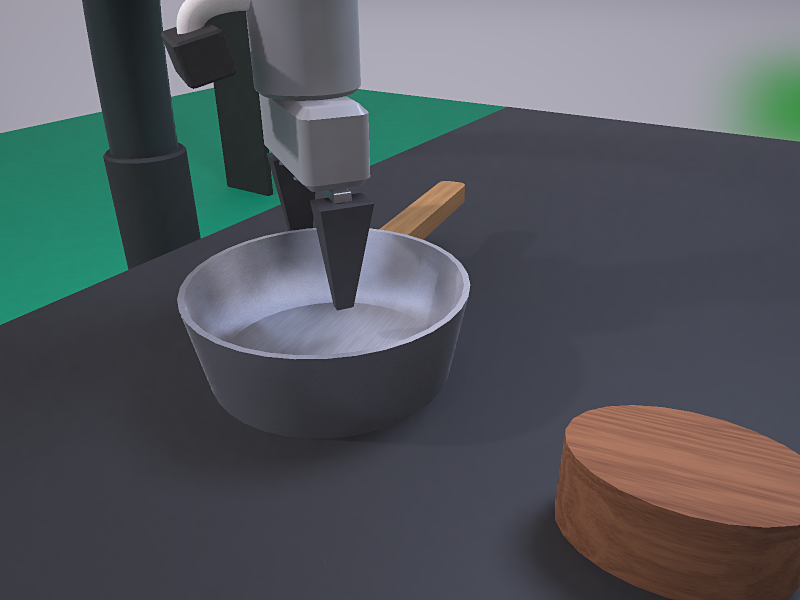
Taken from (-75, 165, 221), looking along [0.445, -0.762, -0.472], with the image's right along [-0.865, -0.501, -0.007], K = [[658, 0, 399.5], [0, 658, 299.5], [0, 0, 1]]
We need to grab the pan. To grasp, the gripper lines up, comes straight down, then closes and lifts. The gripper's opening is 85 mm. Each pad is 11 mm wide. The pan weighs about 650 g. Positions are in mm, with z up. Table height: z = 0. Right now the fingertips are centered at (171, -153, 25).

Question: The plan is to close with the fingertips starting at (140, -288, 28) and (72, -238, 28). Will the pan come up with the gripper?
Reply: No.
